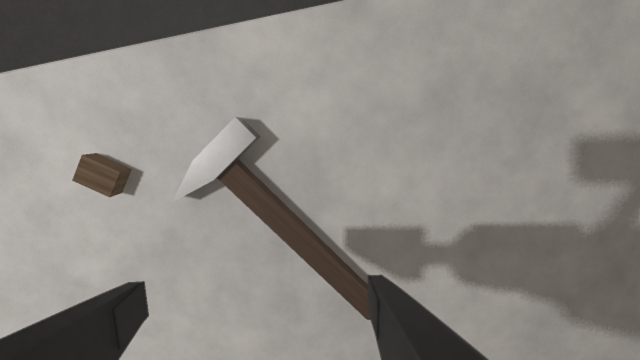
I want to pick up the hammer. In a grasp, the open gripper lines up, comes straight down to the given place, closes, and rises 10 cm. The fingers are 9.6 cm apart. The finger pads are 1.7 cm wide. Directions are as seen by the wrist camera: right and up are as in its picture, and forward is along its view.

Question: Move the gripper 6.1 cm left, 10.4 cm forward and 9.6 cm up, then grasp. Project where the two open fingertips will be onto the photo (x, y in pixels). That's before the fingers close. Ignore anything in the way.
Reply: (147, 123) and (270, 121)

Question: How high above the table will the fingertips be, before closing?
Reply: 1.5 cm

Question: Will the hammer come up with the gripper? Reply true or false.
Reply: false

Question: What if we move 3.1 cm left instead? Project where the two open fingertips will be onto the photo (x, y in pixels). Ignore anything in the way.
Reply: (75, 298) and (297, 291)

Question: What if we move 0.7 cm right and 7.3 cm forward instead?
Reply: (220, 255) and (361, 251)

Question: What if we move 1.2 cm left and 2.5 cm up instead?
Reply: (118, 241) and (339, 236)

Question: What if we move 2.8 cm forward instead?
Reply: (177, 277) and (359, 272)

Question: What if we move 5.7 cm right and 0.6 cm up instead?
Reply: (279, 284) and (497, 277)

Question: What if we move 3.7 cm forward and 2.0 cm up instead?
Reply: (185, 235) and (357, 231)
